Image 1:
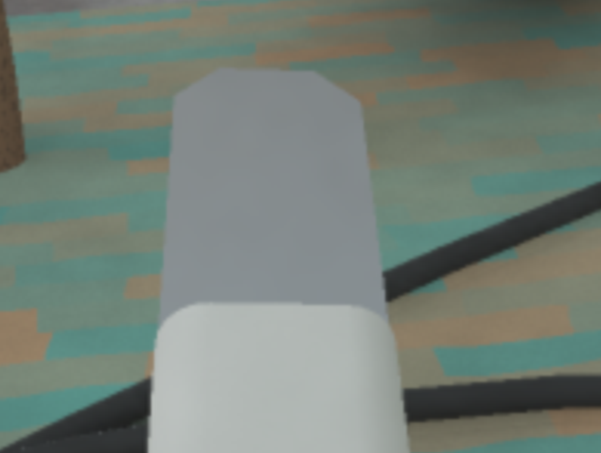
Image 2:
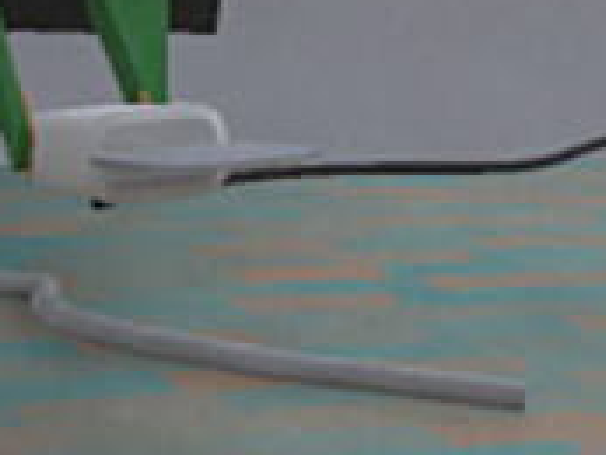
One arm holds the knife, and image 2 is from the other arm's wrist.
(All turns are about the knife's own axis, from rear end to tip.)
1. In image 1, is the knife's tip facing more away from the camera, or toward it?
Away
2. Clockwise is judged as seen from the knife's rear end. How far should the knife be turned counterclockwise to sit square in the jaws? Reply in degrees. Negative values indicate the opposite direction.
7
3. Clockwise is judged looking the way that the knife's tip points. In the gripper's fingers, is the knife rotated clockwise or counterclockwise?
Clockwise
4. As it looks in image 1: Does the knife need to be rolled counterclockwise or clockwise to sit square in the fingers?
Counterclockwise
